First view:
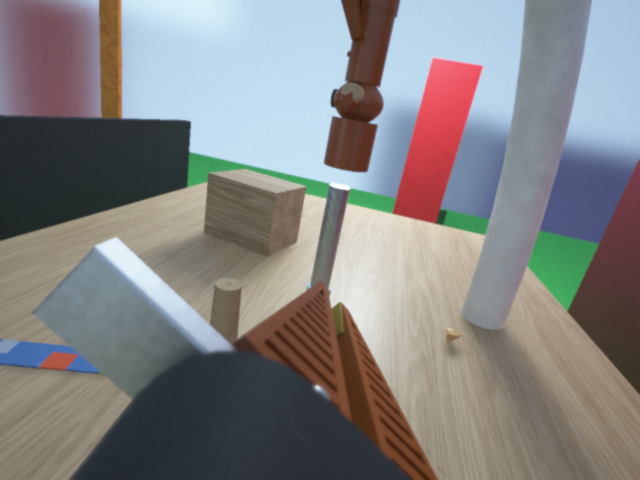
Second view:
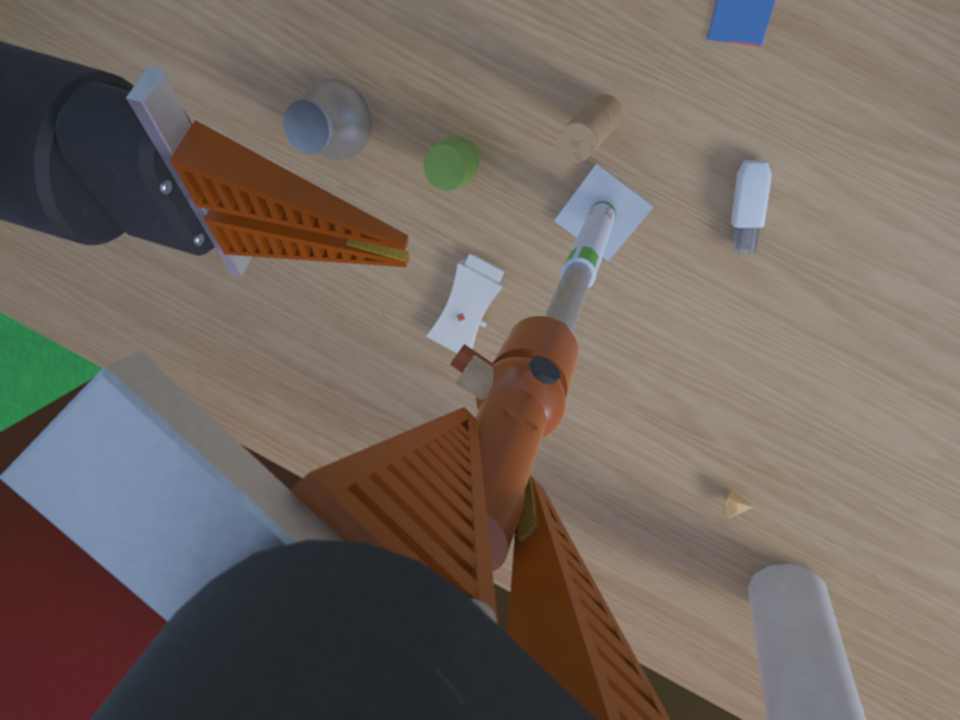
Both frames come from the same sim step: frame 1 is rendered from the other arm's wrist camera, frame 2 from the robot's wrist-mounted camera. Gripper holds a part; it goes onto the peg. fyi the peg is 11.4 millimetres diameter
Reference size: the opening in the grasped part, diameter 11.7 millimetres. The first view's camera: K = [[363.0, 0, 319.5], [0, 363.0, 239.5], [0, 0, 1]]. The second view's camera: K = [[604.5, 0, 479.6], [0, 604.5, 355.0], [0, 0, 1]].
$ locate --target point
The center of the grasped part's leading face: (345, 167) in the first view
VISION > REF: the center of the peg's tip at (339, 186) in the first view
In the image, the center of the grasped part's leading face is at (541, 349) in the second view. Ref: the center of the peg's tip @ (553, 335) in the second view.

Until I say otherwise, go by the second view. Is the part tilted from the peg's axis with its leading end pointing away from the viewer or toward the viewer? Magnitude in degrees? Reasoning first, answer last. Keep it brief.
Leading end at (541, 349)
50 mm back along its center line: (504, 436)
If it were straight, that would be at (504, 437)
The difference has a component of 0.6 px toward the viewer
At about 3.24 px/mm, that's 0.6 / 3.24 = 0.2 mm
Its rear end leans asin(0.2 / 50) = 0° that way
So: 0 degrees
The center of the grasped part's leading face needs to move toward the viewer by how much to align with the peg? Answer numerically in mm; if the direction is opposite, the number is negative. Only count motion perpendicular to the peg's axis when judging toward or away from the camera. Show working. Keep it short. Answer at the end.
The second view: leading end at (541, 349), peg at (553, 335)
The first view: leading end at (345, 167), peg at (339, 186)
Let g be the gap along the axis, d the offset away from the second view's camera, and s the offset to the right in the second view
s ≈ -1.8 mm
In the second view it looks 5.7 mm out along the axis: 0.45 g + 0.89 d + 0.01 s = 5.7
In the first view it looks 10.1 mm out along the axis: 0.98 g + 0.18 s = 10.1
Solving: g = 10.6 mm, d = 1.0 mm
So: 1.0
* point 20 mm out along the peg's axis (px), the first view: (347, 148)
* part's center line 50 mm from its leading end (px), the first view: (366, 62)
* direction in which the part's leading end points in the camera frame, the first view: [-0.18, 0.93, 0.33]
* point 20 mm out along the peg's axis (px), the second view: (542, 362)
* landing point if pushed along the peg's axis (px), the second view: (547, 335)
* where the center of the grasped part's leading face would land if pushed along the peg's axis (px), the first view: (341, 187)
